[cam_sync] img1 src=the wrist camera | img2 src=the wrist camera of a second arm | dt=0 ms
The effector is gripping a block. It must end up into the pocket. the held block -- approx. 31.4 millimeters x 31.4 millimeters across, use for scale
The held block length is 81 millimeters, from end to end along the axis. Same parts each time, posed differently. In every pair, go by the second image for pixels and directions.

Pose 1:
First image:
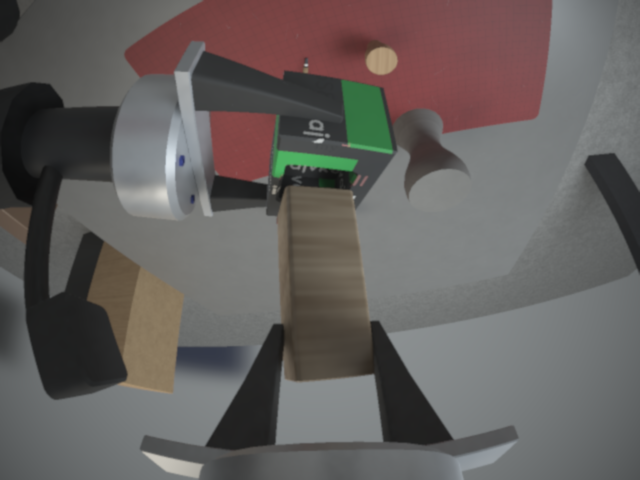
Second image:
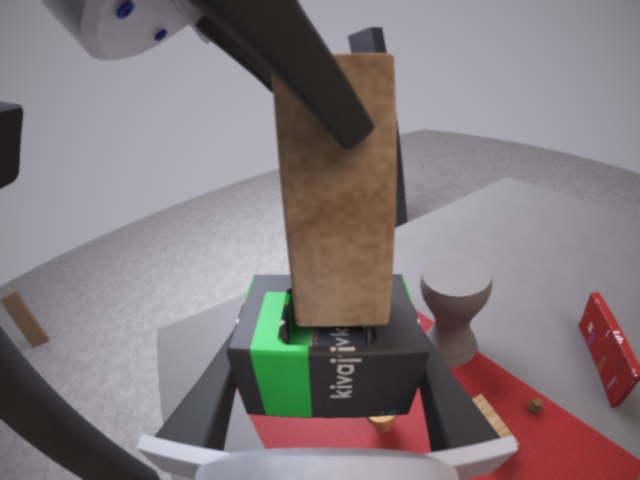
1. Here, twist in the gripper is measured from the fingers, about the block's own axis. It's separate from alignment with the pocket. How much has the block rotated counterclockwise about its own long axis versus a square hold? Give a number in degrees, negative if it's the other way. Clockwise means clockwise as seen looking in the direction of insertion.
-16
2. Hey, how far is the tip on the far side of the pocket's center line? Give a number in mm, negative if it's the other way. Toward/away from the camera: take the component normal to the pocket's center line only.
0
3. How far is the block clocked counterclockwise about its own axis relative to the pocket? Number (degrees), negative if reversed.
-2
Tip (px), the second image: (342, 300)
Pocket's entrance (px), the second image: (327, 313)
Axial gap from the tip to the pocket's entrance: 6 mm

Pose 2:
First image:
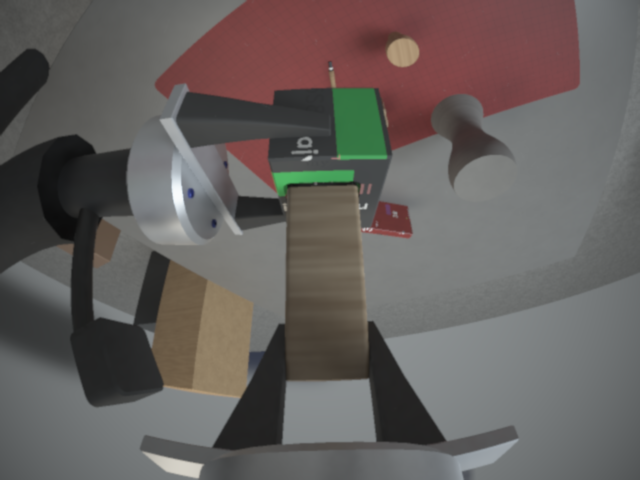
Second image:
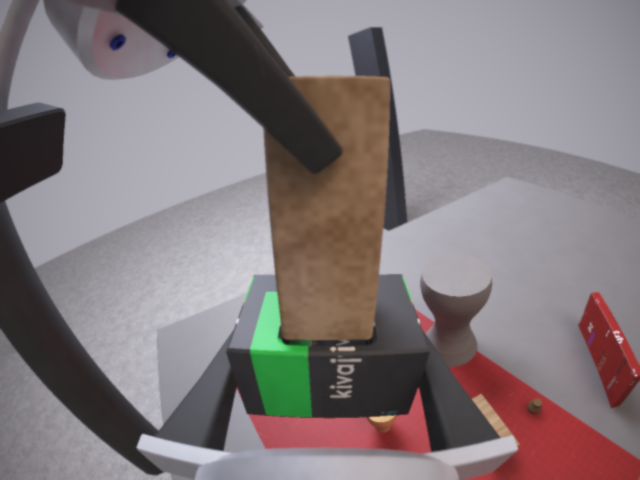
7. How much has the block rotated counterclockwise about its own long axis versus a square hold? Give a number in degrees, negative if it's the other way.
0
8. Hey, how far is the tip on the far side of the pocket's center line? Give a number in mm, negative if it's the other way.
0
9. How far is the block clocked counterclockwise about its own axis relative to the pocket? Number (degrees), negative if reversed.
0
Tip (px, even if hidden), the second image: (327, 312)
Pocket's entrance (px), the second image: (327, 313)
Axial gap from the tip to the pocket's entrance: 1 mm

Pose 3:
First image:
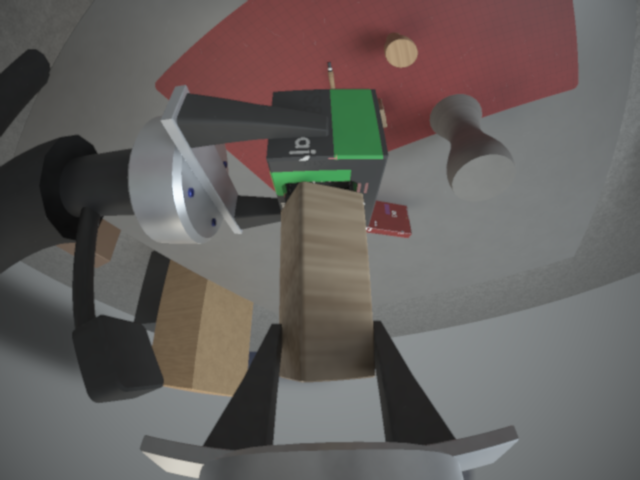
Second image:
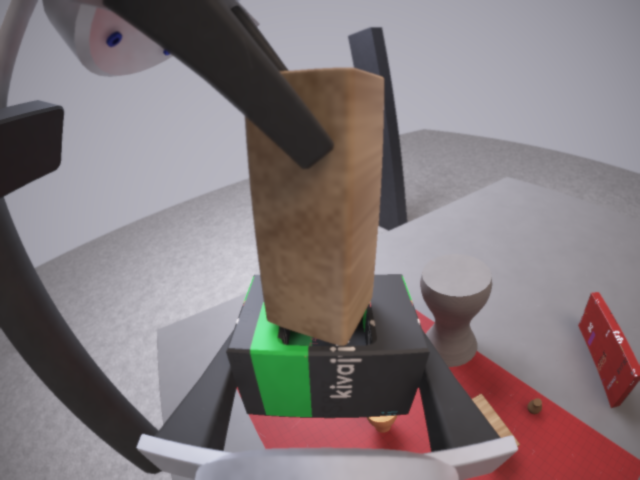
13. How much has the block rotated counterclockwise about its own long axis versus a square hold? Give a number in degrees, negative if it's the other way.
-24
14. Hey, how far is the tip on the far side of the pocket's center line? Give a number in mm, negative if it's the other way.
0
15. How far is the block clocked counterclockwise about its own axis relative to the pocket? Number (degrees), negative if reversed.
-24
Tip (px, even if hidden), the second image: (321, 308)
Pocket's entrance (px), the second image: (327, 313)
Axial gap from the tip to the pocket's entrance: 2 mm
